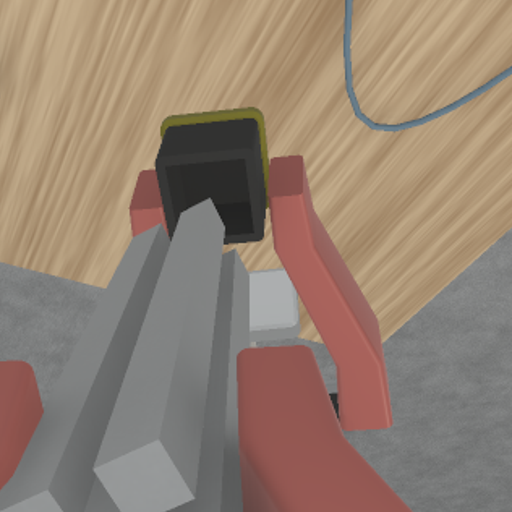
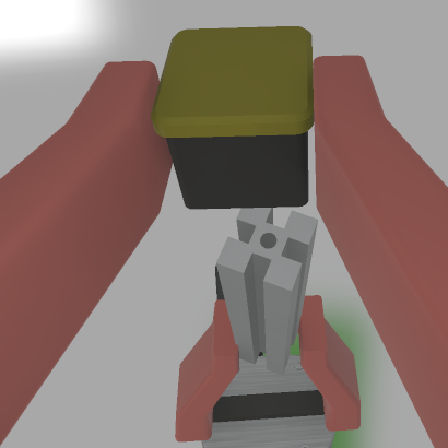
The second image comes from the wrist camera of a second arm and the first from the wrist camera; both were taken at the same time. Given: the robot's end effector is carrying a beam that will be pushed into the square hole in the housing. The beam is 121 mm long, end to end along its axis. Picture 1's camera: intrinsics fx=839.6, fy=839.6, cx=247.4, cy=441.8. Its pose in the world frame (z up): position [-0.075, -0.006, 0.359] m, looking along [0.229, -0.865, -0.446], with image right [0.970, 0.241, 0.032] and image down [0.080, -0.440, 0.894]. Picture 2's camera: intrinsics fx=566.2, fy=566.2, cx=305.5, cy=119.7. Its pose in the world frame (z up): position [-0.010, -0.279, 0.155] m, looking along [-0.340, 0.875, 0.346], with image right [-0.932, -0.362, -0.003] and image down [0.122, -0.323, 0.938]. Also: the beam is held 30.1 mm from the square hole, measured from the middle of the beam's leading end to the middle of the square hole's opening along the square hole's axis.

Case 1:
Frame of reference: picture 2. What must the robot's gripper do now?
Swing the beam's back end 2° right and 14° closer to the camera, pivoting on its tip. Turn it 20° clockwise, as seen from its back end. Shift the beam 1.8 mm left. Then guide it straight in.
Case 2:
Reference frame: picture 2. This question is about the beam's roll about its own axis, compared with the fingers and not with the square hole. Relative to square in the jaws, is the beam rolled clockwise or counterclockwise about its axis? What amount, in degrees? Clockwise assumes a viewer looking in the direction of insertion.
23° counterclockwise
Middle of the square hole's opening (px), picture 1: [210, 200]
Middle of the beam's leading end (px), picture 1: [191, 256]
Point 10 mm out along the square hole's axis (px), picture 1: [207, 217]
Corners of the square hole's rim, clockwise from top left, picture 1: [164, 166], [244, 158], [254, 233], [178, 239]
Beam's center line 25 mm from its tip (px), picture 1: [184, 287]
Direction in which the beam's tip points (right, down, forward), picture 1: [0.00, -0.45, 0.89]
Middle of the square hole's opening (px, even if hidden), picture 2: [250, 161]
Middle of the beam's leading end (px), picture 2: [268, 240]
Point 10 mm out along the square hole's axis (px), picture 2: [254, 190]
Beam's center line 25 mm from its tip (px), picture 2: [268, 272]
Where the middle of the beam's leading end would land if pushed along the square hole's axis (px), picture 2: [258, 160]
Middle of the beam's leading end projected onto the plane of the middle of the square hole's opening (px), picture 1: [203, 200]
